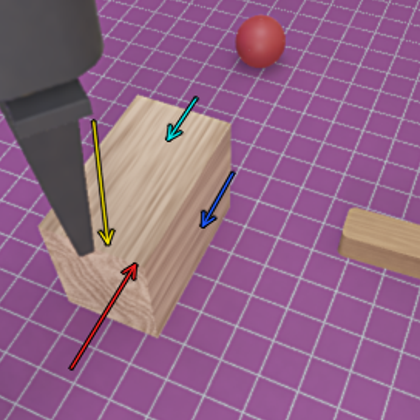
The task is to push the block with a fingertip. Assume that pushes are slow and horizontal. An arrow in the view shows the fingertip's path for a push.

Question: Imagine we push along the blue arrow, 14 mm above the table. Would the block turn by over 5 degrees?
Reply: Yes
